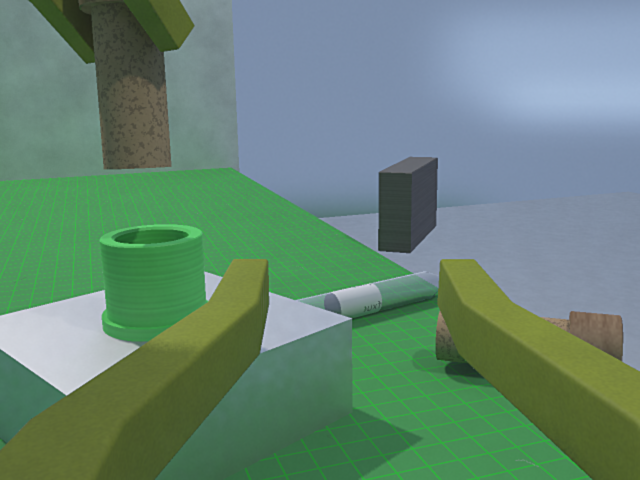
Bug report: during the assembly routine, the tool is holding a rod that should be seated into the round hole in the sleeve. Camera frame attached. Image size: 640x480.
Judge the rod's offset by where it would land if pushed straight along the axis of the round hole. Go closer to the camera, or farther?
Farther.
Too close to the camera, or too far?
Too close.
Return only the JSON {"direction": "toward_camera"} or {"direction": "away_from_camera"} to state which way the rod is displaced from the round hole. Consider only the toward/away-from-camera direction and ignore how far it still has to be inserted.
{"direction": "toward_camera"}
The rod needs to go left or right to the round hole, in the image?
Right
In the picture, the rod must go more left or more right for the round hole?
More right
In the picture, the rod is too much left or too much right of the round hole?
Too much left
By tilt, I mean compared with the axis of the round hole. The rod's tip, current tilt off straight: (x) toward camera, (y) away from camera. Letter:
x
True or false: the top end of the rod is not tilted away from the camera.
False
